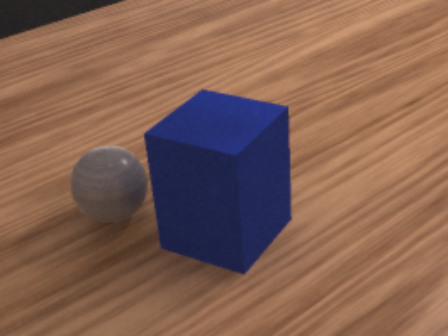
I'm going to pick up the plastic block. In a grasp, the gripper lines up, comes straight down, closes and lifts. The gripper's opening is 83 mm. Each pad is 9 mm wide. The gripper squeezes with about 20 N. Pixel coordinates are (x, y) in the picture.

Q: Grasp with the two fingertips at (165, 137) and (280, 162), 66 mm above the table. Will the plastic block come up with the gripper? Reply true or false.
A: true
